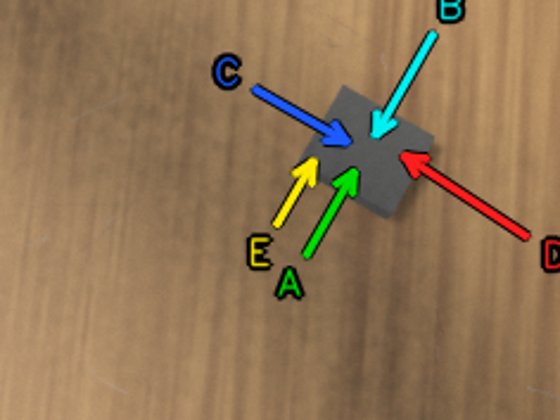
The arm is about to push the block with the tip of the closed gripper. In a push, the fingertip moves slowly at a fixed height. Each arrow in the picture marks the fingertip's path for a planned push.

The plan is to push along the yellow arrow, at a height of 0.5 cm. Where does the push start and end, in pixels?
From [276, 224] to [313, 161]

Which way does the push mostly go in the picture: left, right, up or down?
up

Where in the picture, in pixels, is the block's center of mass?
[364, 152]

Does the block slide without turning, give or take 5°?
No
